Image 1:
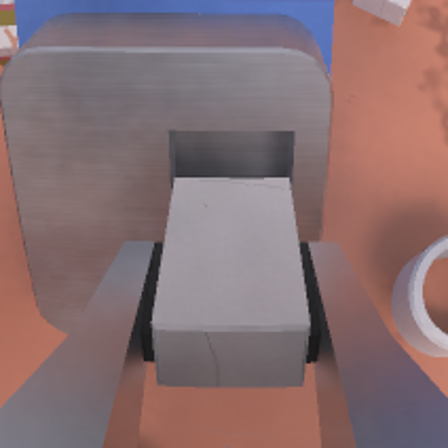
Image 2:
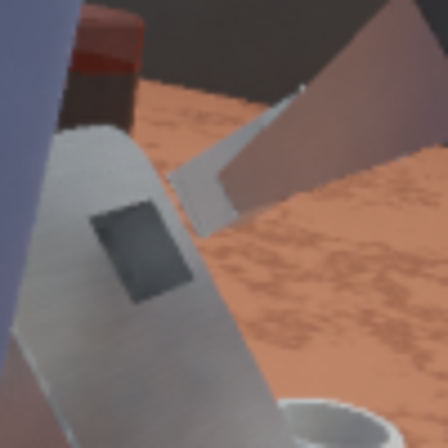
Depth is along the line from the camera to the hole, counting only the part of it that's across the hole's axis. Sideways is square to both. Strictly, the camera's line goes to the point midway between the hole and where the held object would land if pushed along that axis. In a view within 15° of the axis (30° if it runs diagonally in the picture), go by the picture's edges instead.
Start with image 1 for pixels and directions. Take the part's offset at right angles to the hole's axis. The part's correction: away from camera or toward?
Away from the camera.
